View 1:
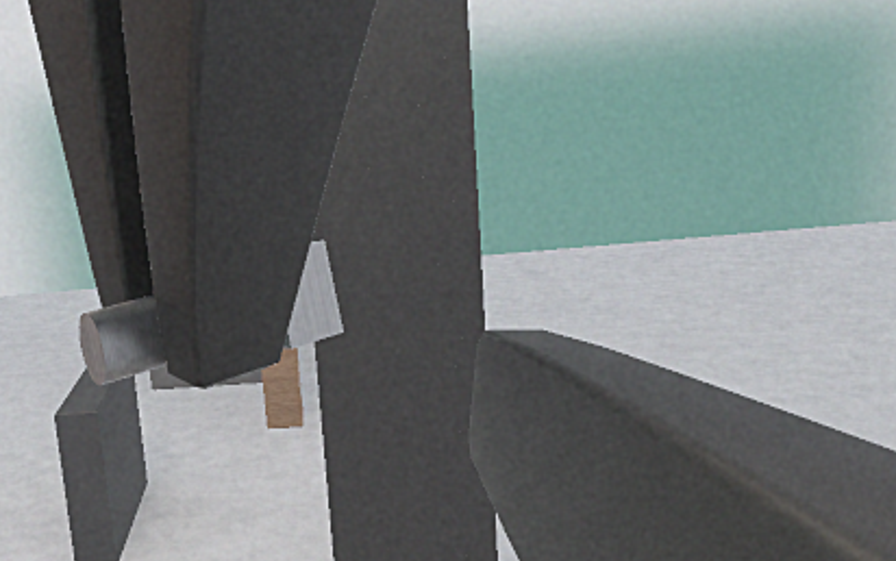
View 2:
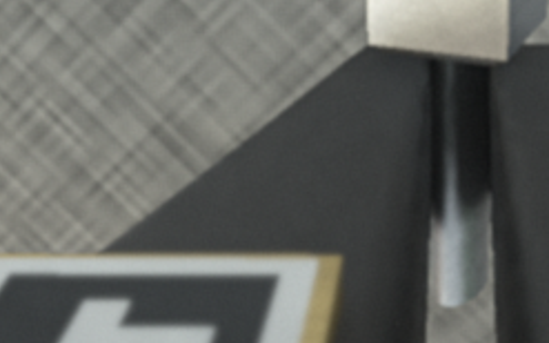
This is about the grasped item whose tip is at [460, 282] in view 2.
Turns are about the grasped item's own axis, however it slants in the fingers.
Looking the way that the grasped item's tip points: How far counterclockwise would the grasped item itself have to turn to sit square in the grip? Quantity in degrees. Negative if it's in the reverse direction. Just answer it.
19
